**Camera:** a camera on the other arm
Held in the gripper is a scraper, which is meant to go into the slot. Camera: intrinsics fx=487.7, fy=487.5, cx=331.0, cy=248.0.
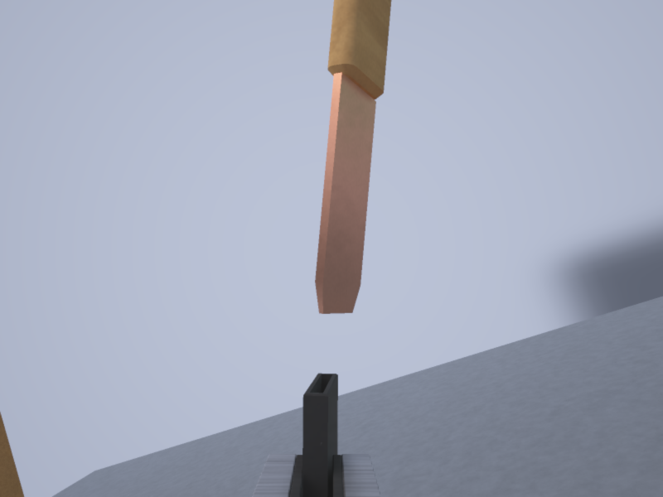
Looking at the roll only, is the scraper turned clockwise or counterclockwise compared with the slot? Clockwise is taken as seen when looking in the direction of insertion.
clockwise

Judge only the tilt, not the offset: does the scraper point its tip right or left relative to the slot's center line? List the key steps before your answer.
Tip at (336, 313)
50 mm back along its center line: (352, 132)
If it were straight, that would be at (337, 130)
The difference has a component of 15.1 px right
At about 3.62 px/mm, that's 15.1 / 3.62 = 4.2 mm
Its back end leans asin(4.2 / 50) = 5° that way, so its tip points left
Final answer: left

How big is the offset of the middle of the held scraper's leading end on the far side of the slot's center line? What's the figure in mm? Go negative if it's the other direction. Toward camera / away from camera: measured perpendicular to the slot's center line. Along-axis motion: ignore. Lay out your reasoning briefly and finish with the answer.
Tip at (336, 313), slot at (322, 382)
Gap along the axis ≈ 18.3 mm
Pushed straight in, it lands at (336, 381)
Its miss has a component of 1.0 px away from the camera
Scale that way ≈ 0.84 px/mm
Offset = 1.0 / 0.84 = 1.2 mm
Final answer: 1.2

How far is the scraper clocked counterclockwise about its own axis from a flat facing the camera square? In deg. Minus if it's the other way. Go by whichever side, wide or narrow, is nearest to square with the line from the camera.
-29

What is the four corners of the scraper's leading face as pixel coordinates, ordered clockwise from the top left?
(319, 313), (348, 312), (352, 313), (323, 313)

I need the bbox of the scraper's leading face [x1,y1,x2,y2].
[319, 312, 352, 313]

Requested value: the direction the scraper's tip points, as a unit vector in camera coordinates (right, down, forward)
[-0.09, 0.99, -0.06]

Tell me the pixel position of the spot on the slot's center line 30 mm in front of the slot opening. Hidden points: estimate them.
(322, 269)

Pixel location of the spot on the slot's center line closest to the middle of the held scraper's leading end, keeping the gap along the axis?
(322, 313)

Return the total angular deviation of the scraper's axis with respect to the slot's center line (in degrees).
5 degrees
